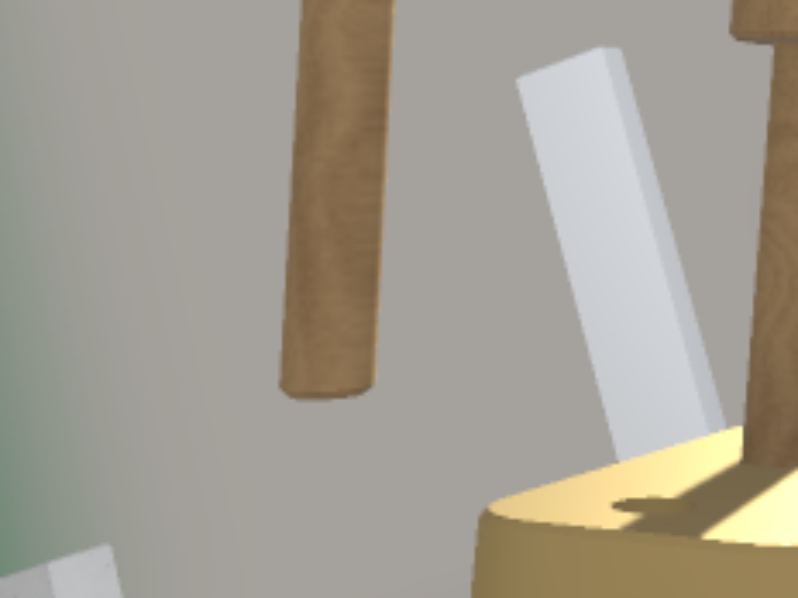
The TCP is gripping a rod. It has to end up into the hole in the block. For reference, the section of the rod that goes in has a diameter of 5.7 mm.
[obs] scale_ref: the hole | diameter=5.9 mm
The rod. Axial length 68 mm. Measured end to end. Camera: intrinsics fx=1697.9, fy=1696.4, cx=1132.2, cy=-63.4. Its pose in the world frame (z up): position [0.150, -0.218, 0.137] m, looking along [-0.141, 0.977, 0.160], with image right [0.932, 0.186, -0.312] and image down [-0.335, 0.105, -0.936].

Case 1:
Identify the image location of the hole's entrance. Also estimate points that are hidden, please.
(654, 505)
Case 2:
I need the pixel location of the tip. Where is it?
(327, 394)
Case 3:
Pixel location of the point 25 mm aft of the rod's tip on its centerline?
(348, 9)
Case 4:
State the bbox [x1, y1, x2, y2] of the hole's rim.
[610, 497, 697, 514]
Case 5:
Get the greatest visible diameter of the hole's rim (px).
87 px
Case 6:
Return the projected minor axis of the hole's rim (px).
17 px
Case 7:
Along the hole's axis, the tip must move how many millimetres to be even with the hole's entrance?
8.0 mm
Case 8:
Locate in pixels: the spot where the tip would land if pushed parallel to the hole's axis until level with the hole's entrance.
(312, 522)
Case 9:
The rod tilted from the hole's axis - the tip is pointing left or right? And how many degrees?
Right, 3°
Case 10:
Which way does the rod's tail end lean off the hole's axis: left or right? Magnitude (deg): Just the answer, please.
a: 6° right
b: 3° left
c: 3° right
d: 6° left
b
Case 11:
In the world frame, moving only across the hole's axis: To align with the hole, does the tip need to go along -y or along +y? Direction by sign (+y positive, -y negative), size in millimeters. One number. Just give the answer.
14.0
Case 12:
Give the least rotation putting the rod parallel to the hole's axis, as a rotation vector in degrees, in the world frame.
[-2, 2, 1]
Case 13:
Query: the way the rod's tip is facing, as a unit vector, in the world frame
[-0.32, 0.00, -0.95]
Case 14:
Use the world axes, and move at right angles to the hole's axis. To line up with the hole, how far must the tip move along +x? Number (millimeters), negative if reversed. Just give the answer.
15.3
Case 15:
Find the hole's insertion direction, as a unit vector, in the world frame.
[-0.36, -0.04, -0.93]
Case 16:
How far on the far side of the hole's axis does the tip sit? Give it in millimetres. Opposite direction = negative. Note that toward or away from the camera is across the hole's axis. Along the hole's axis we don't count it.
-3.8
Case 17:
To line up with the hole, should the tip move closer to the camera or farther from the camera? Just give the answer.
Farther
